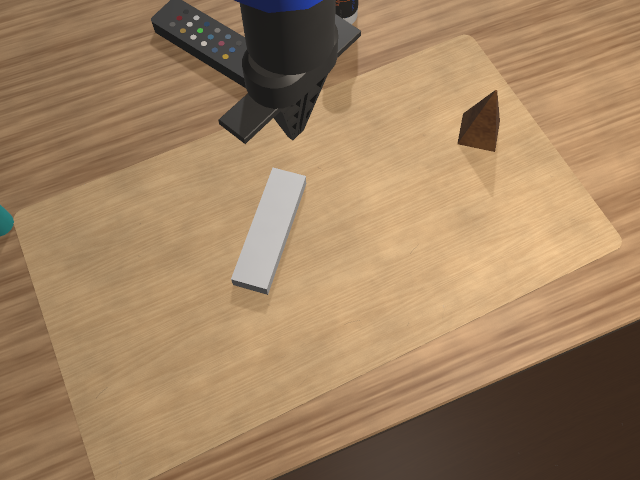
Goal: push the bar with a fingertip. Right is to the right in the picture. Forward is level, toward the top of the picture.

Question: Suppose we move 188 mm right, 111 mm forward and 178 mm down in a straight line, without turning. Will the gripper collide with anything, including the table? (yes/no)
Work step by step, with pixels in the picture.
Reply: Path of the gripper's tip: (295, 133) to (476, 138)
Height above the table: 190 mm to 12 mm
After 271 mm, a finger hits the pyramid at (479, 113).
Answer: yes
